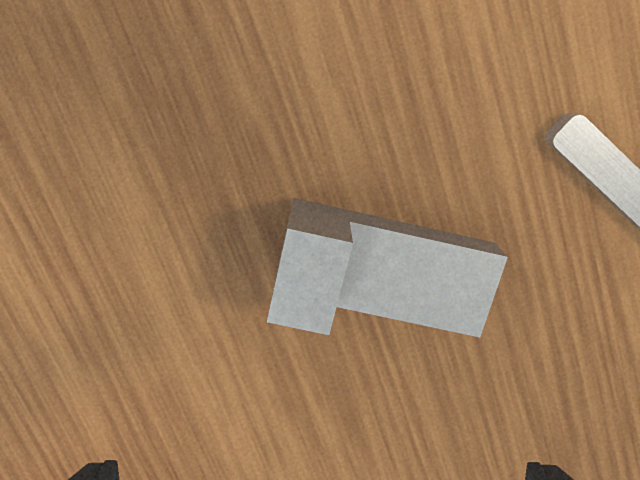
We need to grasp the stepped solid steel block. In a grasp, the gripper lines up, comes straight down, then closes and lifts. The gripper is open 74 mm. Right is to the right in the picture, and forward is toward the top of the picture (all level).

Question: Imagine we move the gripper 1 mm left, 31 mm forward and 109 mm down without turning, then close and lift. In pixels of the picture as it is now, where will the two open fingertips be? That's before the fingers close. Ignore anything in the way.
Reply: (210, 184) and (427, 185)

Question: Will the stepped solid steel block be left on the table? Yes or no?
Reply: Yes
